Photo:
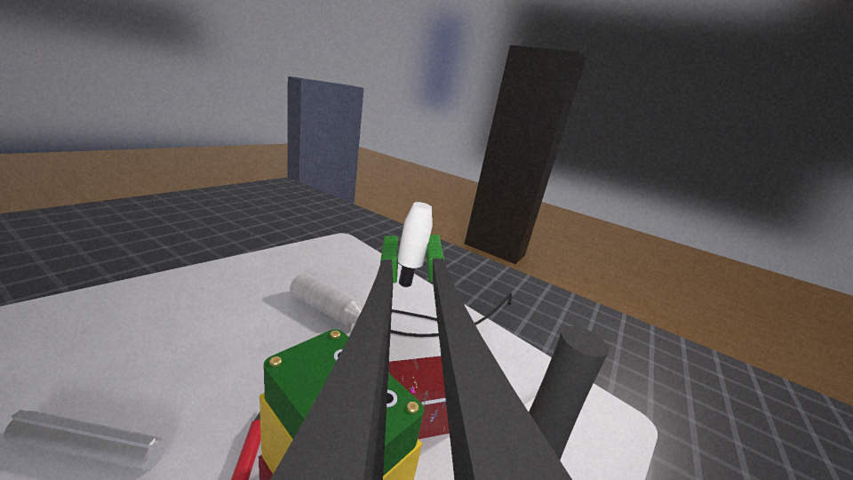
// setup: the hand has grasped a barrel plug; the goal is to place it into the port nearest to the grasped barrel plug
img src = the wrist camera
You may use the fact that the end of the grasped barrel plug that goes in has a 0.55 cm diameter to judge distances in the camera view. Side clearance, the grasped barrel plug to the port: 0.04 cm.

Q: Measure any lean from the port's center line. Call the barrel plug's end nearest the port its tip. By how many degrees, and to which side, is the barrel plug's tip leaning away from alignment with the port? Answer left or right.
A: 3 degrees, left
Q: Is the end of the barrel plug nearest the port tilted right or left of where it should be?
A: left
